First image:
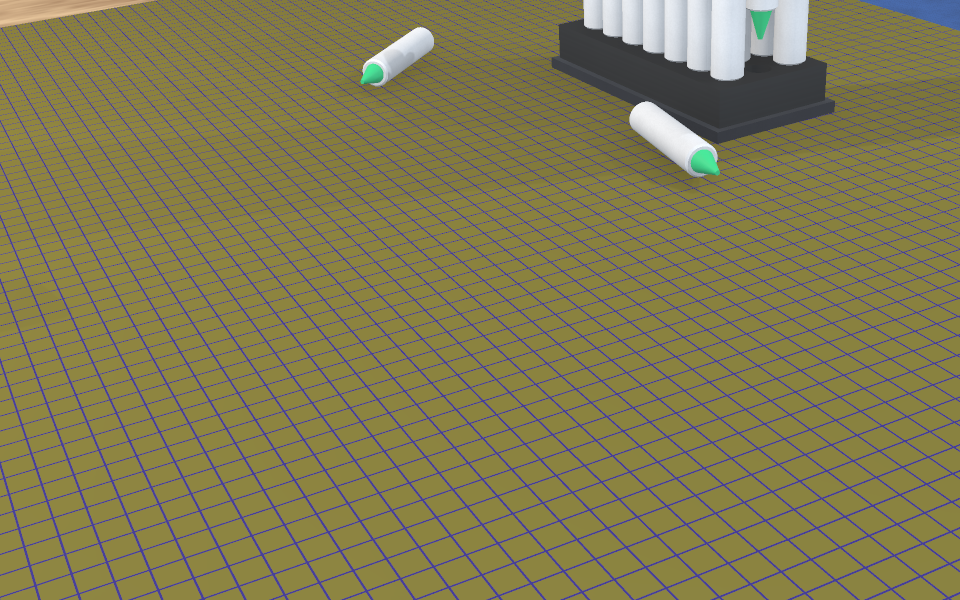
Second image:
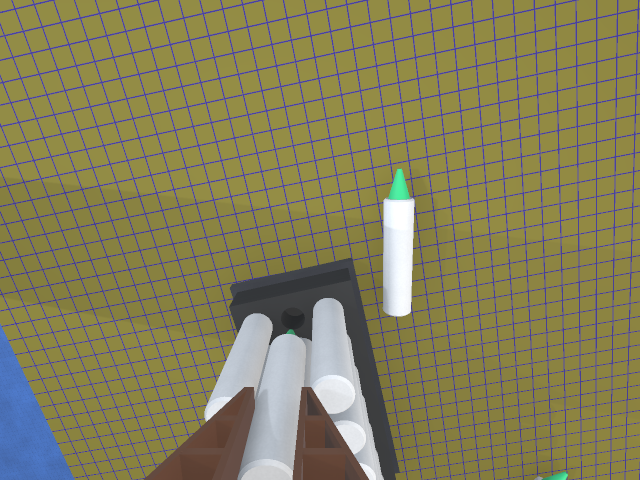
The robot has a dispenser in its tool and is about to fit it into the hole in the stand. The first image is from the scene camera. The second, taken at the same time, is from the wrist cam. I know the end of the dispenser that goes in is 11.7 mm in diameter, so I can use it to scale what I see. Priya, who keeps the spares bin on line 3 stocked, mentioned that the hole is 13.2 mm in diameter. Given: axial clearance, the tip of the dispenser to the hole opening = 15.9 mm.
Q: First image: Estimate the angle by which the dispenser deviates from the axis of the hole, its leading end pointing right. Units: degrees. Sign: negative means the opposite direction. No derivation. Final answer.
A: 0

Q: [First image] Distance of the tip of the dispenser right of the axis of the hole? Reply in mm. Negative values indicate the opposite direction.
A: 0.2

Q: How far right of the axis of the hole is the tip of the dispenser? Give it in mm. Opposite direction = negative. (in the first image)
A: 0.2
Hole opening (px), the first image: [758, 68]
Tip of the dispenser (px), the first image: [760, 38]
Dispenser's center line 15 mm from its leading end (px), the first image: [761, 9]
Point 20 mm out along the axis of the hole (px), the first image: [759, 30]
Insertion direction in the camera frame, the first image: [0.06, 0.88, 0.46]
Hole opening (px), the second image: [292, 318]
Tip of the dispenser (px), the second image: [291, 331]
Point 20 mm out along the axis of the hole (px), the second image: [289, 337]
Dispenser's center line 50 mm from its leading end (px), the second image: [280, 400]
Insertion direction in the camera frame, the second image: [0.00, -0.26, 0.97]
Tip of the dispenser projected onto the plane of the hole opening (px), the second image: [293, 316]
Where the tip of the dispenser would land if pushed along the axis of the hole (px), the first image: [759, 69]
